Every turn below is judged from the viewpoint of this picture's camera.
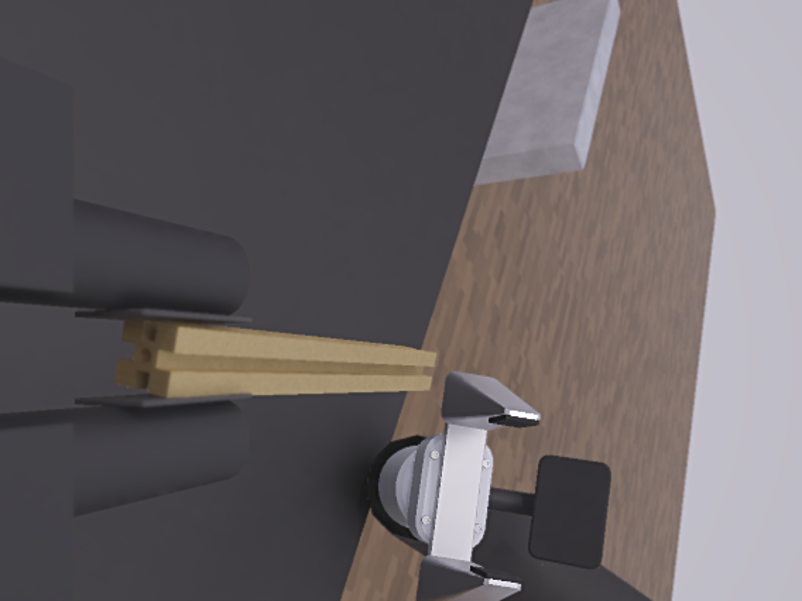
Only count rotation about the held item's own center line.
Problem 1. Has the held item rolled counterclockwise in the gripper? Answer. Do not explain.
No
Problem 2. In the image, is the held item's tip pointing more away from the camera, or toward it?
Away
